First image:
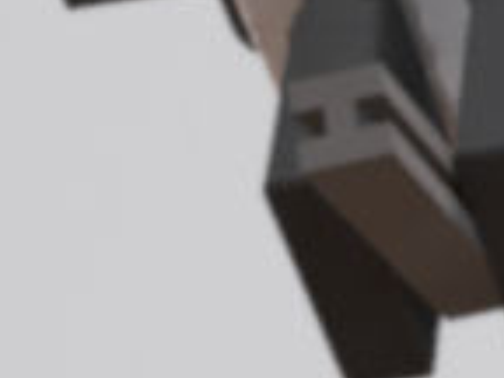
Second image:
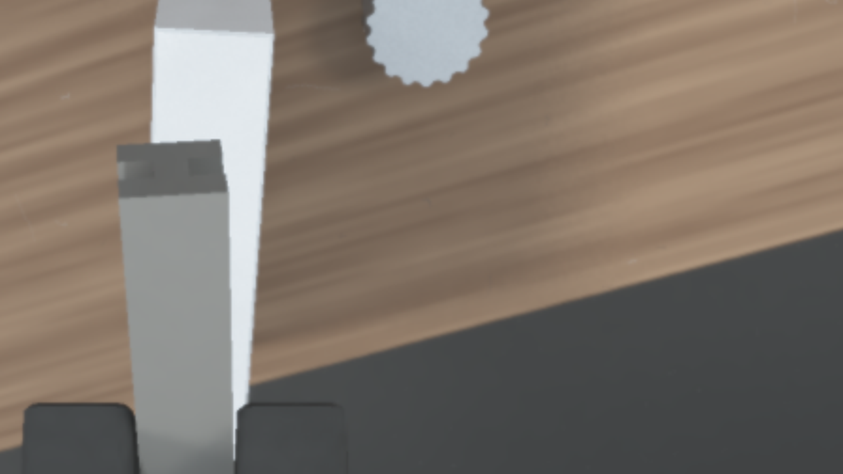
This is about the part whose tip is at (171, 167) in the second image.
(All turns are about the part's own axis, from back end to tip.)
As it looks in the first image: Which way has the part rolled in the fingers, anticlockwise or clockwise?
Anticlockwise
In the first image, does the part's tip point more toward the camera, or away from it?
Toward
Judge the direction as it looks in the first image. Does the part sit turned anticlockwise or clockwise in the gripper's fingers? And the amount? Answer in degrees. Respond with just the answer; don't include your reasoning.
5° anticlockwise
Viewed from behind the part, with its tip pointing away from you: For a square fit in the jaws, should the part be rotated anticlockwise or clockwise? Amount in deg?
5° anticlockwise
